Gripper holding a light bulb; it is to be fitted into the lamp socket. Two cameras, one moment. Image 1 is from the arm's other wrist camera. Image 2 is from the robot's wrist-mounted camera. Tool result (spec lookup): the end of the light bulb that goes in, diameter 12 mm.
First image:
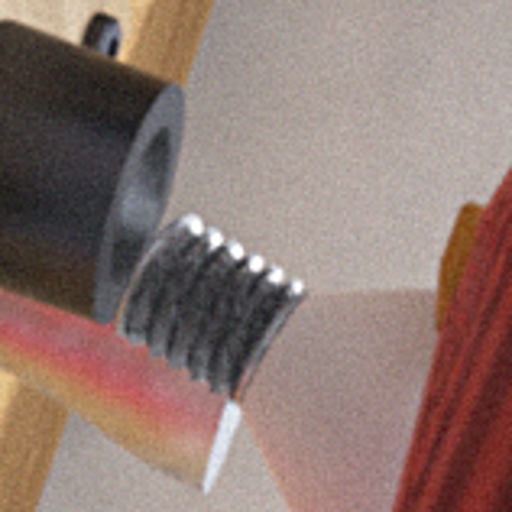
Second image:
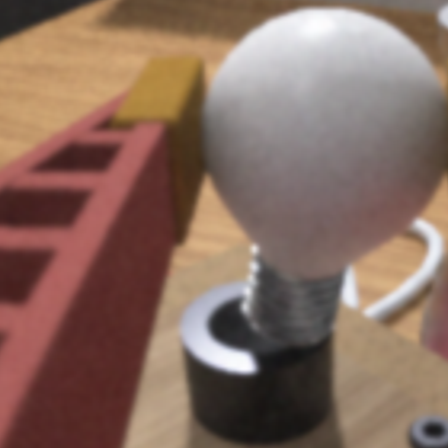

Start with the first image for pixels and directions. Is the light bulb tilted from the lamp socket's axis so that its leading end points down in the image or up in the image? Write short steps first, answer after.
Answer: Leading end at (153, 274)
20 mm back along its center line: (361, 402)
If it were straight, that would be at (383, 357)
The difference has a component of 48.4 px down in the image
At about 11.9 px/mm, that's 48.4 / 11.9 = 4.1 mm
Its back end leans asin(4.1 / 20) = 12° that way, so its leading end points up in the image
Answer: up

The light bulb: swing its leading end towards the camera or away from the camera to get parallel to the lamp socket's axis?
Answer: towards
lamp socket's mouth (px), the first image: (141, 207)
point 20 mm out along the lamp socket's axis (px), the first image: (373, 293)
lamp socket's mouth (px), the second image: (257, 322)
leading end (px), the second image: (290, 314)
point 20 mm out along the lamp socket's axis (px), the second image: (250, 187)
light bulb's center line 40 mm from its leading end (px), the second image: (346, 32)
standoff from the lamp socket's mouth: 2.6 mm
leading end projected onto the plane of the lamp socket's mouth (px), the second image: (290, 330)
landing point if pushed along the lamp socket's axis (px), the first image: (123, 263)

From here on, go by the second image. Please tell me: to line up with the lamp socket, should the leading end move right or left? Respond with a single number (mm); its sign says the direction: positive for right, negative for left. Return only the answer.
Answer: -4.3

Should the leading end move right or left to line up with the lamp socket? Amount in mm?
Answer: left, 4.3 mm
